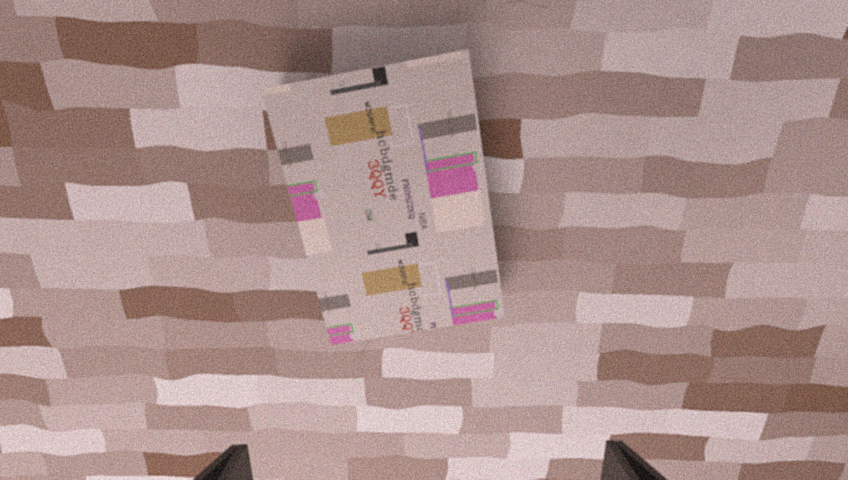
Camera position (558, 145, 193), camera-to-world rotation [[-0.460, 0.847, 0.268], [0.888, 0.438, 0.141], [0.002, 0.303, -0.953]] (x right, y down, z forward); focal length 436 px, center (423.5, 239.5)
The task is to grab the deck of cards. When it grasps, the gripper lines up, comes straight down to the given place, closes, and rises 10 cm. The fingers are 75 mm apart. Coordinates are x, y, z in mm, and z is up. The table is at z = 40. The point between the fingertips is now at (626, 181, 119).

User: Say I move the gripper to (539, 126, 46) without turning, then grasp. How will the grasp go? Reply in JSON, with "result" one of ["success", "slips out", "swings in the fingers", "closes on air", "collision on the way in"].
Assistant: {"result": "closes on air"}

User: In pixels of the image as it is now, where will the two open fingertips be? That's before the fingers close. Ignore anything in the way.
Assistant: (274, 14) and (520, 11)

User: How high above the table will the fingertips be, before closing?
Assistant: 6 mm

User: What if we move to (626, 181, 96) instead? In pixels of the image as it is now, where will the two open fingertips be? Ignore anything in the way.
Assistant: (284, 404) and (567, 401)

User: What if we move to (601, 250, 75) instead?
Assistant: (537, 386) and (772, 383)

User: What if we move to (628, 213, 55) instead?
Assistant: (398, 367) and (602, 365)

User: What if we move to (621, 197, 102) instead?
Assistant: (346, 429) and (641, 426)
